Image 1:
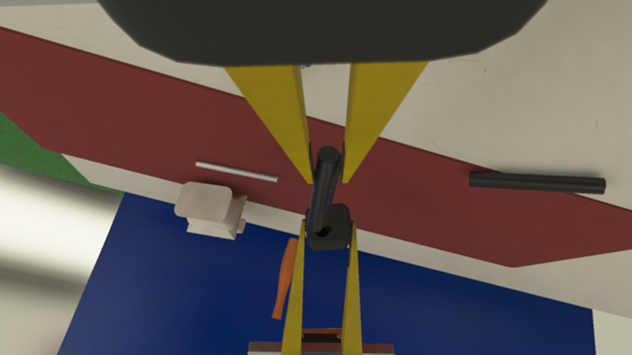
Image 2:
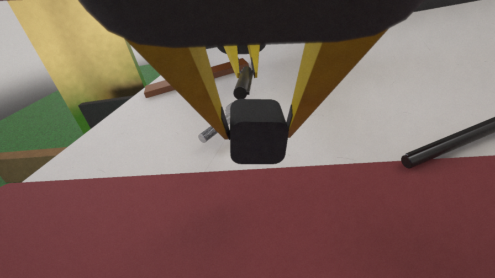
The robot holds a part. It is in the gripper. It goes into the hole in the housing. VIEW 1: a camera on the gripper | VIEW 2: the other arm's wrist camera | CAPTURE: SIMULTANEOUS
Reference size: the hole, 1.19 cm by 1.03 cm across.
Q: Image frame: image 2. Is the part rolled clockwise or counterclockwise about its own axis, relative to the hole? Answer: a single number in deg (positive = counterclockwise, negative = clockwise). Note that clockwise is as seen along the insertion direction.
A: -4
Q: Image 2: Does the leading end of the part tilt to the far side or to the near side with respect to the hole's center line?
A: near side
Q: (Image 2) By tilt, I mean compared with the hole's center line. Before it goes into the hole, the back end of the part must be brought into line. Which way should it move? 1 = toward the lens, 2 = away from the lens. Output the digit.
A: 1
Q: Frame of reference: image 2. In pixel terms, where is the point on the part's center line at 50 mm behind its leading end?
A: (244, 78)
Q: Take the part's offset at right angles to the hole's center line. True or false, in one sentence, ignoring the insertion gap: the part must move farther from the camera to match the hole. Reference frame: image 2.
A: True, it must move farther from the camera.
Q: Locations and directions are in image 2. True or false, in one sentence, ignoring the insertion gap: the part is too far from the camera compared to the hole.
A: False, it is not too far from the camera.
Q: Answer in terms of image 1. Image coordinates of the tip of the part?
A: (315, 224)
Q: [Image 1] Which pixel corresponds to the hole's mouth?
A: (321, 229)
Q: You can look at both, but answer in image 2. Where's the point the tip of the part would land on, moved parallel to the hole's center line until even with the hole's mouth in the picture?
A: (241, 109)
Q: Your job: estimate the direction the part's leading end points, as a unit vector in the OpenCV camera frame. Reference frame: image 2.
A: [-0.05, 0.40, -0.92]
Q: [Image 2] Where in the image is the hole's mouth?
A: (247, 111)
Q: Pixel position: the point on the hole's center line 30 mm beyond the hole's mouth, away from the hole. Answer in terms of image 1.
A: (320, 220)
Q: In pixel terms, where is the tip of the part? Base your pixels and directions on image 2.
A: (240, 93)
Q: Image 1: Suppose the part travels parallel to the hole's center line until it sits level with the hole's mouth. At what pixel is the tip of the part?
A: (316, 232)
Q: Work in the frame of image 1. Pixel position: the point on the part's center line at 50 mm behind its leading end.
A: (322, 187)
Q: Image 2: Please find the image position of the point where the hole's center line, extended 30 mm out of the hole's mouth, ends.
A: (245, 91)
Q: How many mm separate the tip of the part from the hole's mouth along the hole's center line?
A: 24.2 mm
